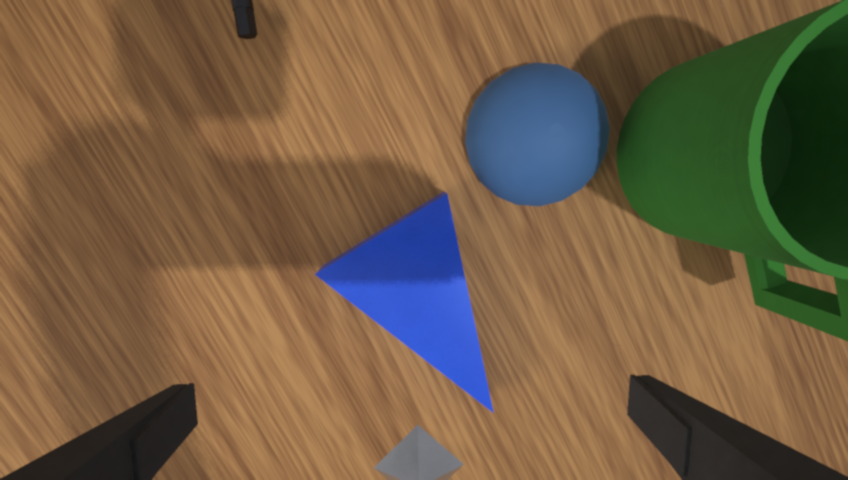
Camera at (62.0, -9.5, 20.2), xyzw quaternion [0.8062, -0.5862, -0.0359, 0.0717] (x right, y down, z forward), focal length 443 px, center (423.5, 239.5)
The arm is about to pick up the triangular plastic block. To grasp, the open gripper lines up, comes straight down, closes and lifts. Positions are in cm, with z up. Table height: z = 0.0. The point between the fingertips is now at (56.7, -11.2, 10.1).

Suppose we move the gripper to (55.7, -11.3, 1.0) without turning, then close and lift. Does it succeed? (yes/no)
yes

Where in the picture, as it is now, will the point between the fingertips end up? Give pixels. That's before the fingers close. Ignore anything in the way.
(408, 316)

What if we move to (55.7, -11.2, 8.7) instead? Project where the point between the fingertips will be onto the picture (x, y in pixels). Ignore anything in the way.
(403, 405)

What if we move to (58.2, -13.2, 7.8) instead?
(492, 332)
